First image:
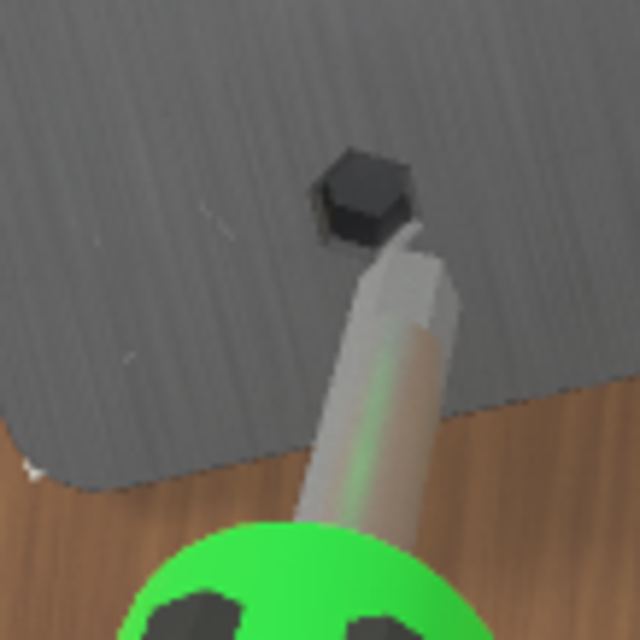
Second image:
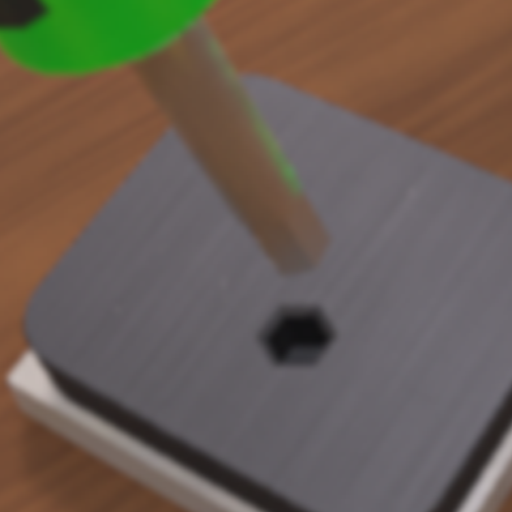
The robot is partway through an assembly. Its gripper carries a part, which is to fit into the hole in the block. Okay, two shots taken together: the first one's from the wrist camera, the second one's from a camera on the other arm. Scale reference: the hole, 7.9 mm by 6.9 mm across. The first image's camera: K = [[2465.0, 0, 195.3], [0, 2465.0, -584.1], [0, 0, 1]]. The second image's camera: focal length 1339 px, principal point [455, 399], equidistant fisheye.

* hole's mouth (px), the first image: [366, 207]
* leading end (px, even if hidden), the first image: [410, 289]
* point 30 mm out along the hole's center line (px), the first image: [360, 354]
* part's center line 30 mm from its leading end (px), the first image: [351, 545]
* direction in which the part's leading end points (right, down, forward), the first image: [0.20, -0.18, 0.96]
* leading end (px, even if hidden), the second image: [299, 249]
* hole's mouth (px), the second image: [296, 335]
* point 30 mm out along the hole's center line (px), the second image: [256, 185]
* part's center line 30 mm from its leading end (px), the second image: [186, 73]
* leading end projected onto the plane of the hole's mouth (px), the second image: [323, 347]
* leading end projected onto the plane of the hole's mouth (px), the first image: [409, 195]

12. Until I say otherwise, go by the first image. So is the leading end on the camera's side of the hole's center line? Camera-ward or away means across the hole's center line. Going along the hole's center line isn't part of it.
yes

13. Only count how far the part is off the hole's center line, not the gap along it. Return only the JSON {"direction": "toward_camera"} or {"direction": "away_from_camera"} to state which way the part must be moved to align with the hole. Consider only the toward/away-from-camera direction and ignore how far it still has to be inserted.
{"direction": "away_from_camera"}

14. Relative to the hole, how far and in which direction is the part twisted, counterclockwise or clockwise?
It's twisted 6° counterclockwise.

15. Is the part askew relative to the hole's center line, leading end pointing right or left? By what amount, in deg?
right, 7 degrees

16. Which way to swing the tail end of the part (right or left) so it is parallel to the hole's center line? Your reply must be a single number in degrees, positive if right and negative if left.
7

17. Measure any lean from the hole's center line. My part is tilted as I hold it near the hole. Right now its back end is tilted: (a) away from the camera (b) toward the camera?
a

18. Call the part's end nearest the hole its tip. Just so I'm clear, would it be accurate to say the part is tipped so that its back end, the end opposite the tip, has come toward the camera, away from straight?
No
